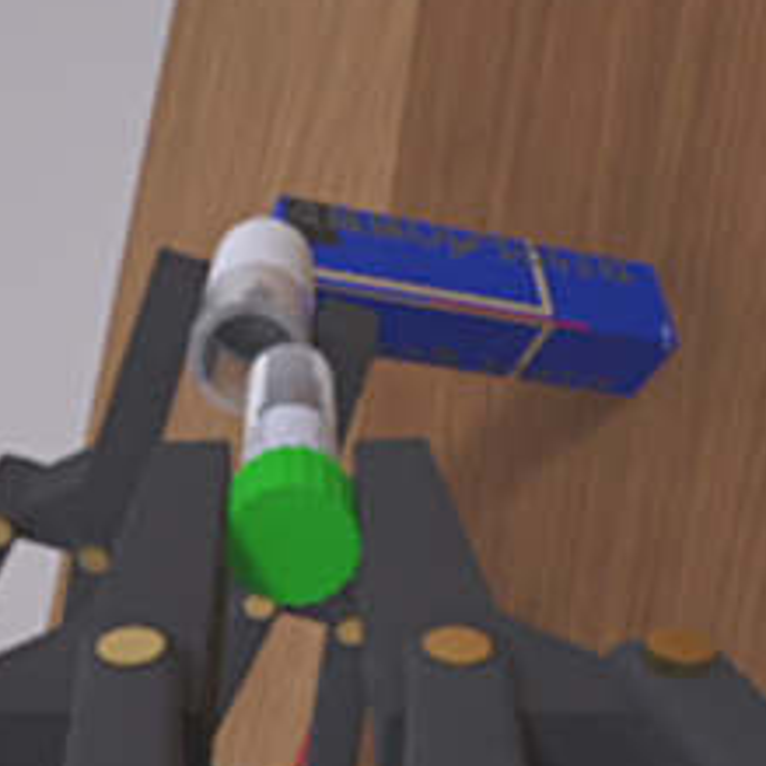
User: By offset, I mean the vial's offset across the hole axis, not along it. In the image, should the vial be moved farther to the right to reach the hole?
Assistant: No
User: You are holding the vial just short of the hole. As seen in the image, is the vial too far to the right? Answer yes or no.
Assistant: Yes
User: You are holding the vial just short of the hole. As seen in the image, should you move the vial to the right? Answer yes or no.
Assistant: No
